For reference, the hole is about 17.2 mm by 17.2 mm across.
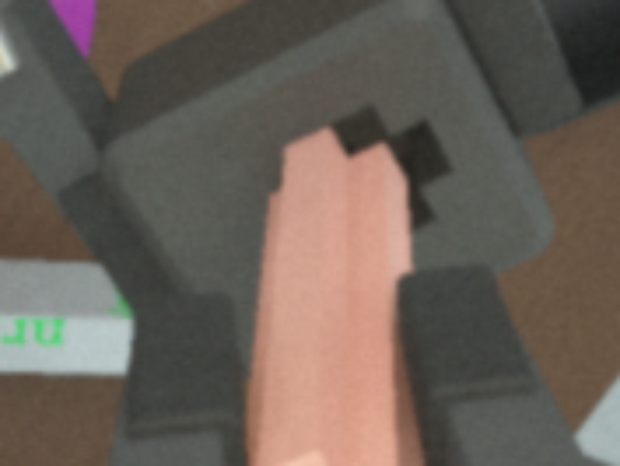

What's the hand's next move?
Swing the held part's tail end 3° right, pivoting on its leading end. Shift the held part 4.5 mm right. Then slide it straight in.

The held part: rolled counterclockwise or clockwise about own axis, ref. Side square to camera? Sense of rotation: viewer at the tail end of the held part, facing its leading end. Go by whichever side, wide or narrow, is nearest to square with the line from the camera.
counterclockwise

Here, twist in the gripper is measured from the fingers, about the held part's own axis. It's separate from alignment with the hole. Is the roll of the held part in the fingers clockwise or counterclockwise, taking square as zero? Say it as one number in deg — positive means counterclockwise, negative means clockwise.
+24
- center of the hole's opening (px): (375, 179)
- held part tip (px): (337, 186)
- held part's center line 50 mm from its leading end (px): (332, 449)
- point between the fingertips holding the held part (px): (321, 373)
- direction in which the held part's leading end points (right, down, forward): [-0.02, -0.50, 0.87]
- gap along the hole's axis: 1.1 mm
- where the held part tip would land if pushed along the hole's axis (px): (337, 182)
